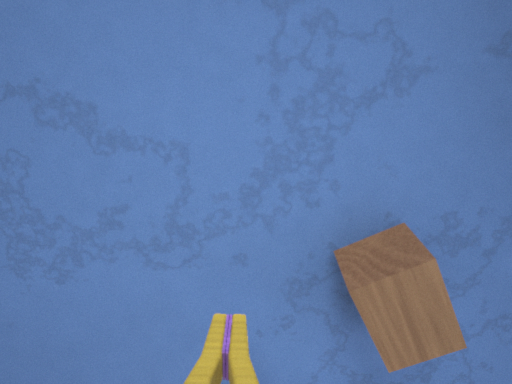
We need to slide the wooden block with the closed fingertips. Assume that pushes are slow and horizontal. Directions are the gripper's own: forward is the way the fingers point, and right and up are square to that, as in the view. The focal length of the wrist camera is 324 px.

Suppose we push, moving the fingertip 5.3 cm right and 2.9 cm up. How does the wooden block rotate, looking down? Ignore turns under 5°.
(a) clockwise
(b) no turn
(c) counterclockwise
a
